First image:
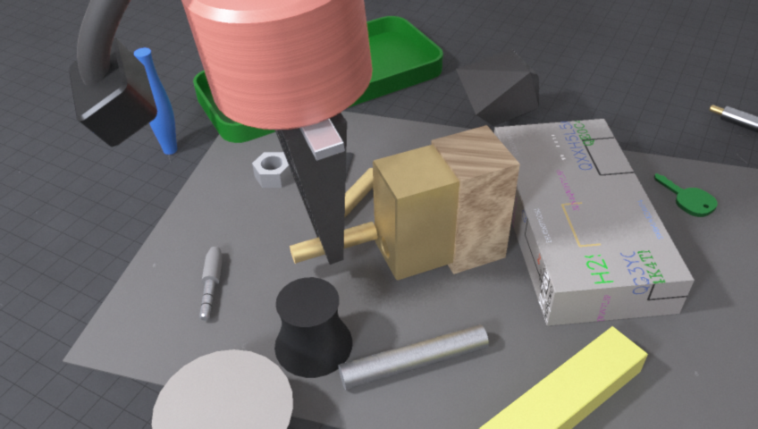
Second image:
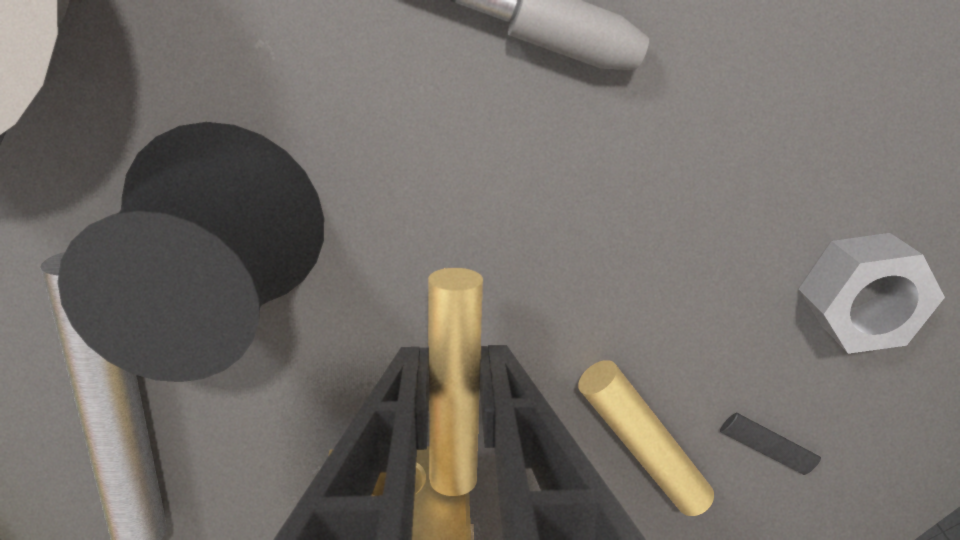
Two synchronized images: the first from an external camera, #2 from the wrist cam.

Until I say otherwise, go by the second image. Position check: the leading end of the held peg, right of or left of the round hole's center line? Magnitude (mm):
14.6 mm right

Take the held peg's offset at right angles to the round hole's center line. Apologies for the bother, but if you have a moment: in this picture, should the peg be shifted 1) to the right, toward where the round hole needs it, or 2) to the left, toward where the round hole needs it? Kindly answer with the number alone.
2

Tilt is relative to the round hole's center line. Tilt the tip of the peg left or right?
Right

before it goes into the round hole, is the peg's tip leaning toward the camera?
yes

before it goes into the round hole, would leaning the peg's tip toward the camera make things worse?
yes

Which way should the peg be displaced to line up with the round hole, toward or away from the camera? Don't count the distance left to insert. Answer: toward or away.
away

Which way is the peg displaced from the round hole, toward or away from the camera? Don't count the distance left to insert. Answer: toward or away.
toward

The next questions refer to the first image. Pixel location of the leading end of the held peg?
(374, 230)

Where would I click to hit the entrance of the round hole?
(384, 247)

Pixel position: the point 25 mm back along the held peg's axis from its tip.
(338, 241)

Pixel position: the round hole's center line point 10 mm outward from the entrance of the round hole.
(370, 251)

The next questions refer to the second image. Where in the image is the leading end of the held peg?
(453, 479)

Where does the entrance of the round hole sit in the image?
(395, 478)

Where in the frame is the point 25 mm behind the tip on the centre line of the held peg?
(454, 396)

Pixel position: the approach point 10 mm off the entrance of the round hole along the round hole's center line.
(393, 448)

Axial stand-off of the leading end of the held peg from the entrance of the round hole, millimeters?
1.3 mm

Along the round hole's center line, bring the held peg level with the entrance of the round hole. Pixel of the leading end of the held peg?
(453, 483)

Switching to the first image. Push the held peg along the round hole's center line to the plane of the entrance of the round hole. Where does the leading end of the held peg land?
(376, 229)

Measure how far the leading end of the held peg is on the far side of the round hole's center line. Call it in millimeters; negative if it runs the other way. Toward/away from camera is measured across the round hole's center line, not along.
+8.2

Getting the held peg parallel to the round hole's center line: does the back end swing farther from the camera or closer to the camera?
closer

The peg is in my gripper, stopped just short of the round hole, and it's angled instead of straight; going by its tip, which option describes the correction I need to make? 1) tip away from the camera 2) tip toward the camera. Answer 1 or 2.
1

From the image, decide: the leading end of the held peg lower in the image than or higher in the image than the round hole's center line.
higher
